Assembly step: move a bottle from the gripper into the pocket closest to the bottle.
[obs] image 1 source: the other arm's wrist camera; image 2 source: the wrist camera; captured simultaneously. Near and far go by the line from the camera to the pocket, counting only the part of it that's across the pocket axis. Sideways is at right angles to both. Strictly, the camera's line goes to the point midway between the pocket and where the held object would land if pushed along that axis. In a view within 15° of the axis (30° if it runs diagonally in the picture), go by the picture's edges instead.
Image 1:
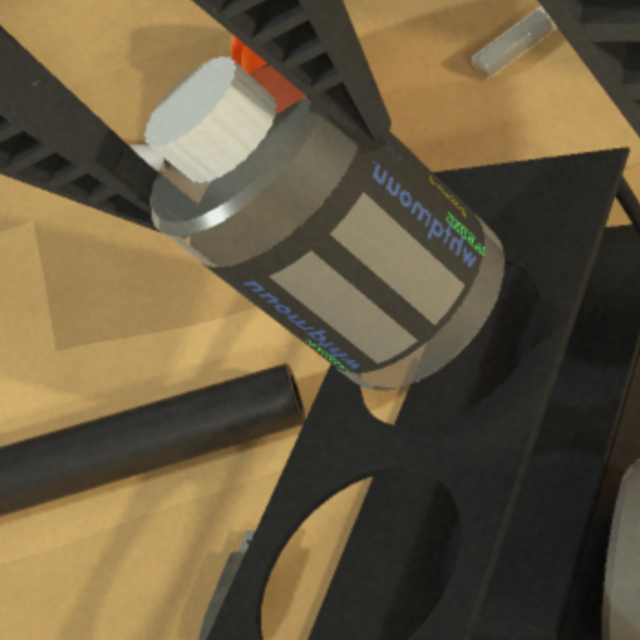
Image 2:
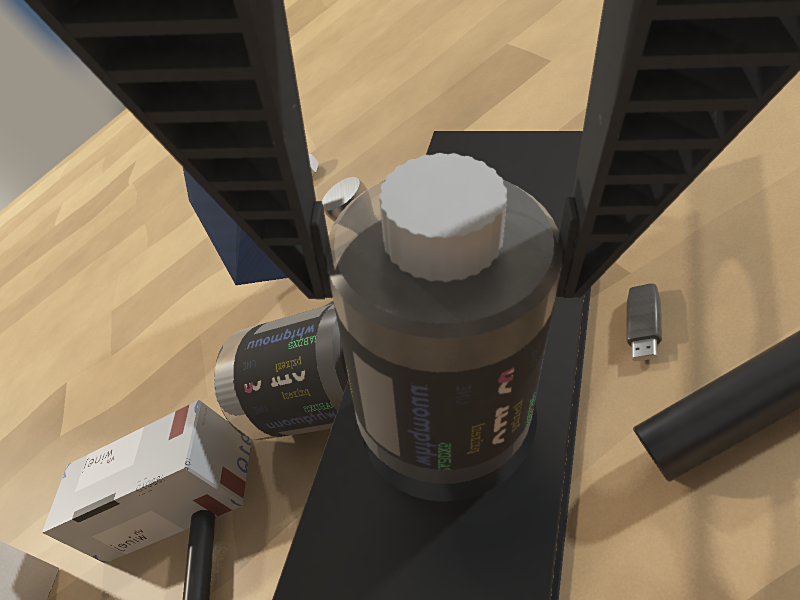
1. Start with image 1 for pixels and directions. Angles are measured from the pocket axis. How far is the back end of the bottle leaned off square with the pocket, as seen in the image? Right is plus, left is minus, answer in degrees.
-7°
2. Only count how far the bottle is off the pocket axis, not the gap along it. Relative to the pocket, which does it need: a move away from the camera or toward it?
toward
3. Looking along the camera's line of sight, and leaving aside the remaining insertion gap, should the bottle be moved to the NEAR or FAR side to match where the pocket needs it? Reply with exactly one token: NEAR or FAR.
NEAR
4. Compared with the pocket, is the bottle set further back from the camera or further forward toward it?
Further back
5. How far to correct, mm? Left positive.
1.1 mm
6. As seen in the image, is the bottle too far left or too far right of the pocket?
Too far right
